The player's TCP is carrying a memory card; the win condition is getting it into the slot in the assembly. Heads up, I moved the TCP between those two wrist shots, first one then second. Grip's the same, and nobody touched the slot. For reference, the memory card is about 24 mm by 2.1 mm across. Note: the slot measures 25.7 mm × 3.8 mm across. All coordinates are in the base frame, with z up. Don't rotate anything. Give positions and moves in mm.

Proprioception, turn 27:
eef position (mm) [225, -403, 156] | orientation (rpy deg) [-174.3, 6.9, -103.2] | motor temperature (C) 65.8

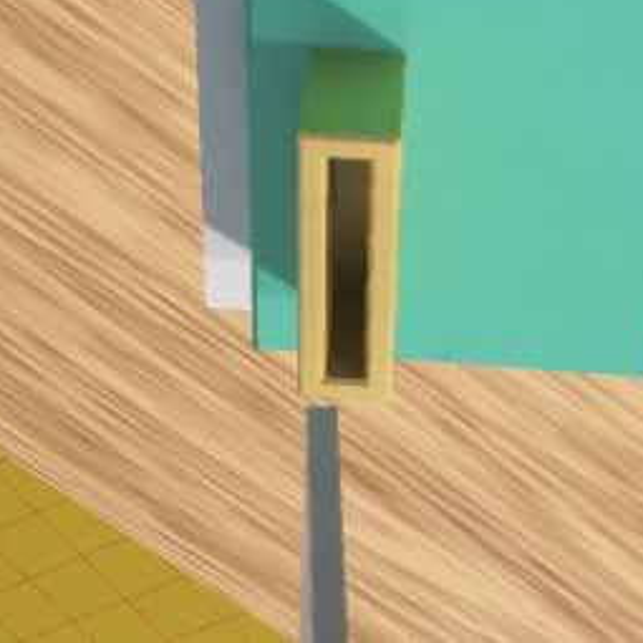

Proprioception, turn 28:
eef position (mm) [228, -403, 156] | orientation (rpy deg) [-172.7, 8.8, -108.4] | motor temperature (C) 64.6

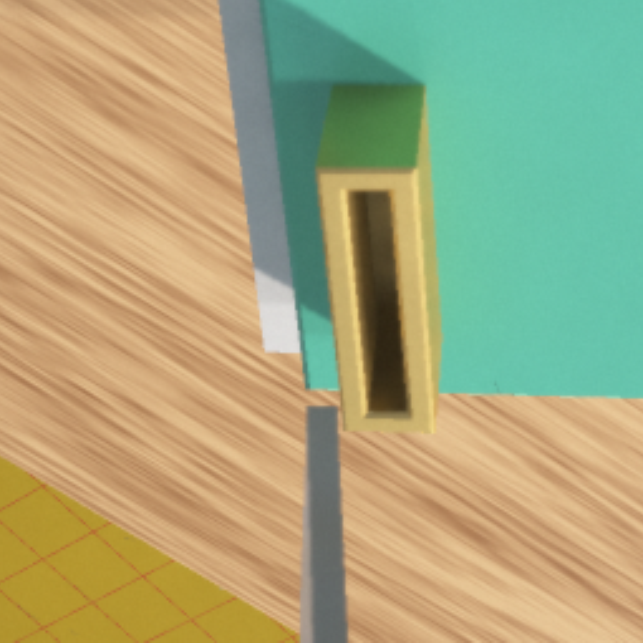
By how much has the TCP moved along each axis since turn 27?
[3, 0, 0]
